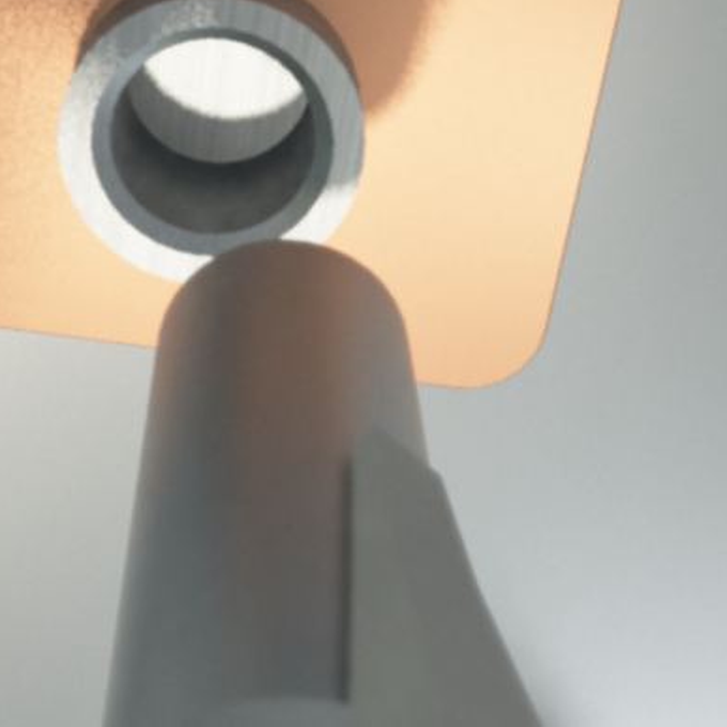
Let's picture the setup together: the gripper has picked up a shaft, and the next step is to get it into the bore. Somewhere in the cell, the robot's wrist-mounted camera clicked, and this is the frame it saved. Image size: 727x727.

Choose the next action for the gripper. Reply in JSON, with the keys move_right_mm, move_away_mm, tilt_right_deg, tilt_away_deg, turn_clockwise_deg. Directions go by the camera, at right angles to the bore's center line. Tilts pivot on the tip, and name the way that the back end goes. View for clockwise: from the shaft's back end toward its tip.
{"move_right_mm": -8.0, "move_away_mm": -5.3, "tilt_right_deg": 0, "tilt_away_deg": 0, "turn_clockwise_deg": 0}
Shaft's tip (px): [283, 355]
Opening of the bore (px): [212, 145]
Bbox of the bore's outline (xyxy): [108, 45, 316, 240]
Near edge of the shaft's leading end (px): [289, 238]
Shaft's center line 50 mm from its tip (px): [286, 701]
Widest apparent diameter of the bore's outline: 208 px
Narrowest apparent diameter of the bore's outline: 195 px
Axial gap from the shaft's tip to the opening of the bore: 41.5 mm
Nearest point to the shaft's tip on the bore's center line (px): [196, 299]
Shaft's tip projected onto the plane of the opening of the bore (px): [281, 192]
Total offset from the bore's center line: 9.6 mm
